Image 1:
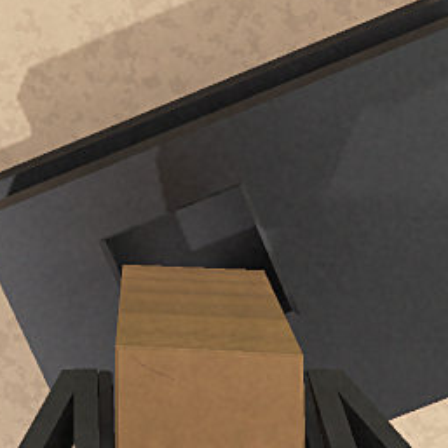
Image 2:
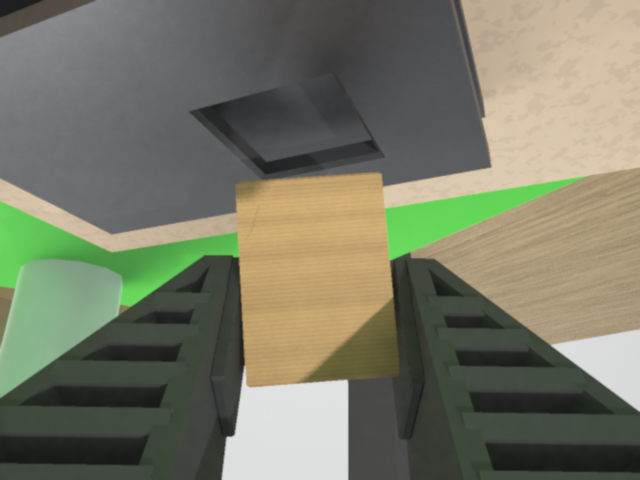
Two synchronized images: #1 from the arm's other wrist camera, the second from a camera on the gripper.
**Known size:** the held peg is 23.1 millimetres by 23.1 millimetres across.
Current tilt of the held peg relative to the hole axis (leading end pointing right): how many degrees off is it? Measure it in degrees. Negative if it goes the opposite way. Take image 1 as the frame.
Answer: 2
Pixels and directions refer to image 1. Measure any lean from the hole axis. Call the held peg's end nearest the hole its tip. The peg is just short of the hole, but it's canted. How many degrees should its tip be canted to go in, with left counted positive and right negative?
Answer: +2°
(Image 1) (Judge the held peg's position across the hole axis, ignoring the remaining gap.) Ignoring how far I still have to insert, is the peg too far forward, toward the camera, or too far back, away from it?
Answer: It's too far back.
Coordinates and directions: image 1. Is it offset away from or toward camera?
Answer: Away
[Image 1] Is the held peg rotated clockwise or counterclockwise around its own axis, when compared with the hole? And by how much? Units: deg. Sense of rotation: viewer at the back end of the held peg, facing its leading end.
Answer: 23° clockwise
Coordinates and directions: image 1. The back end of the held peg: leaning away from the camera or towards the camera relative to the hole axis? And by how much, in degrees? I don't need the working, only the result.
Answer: 15° towards
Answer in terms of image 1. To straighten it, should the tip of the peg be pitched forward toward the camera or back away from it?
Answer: The tip should be pitched forward toward the camera.
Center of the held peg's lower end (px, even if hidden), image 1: [193, 340]
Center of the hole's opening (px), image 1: [200, 279]
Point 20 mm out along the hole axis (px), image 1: [221, 355]
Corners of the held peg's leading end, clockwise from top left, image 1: [125, 266], [260, 272], [263, 417], [125, 409]
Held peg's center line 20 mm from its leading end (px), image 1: [202, 403]
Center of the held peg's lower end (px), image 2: [308, 192]
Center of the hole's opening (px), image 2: [293, 136]
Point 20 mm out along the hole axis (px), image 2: [289, 231]
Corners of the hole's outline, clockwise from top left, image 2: [196, 113], [331, 77], [379, 156], [265, 178]
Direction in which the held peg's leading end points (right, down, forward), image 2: [-0.08, -0.99, 0.14]
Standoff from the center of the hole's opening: 13.3 mm
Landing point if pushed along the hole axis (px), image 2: [310, 129]
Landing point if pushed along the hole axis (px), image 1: [181, 290]
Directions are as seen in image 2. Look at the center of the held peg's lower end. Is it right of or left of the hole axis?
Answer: Right
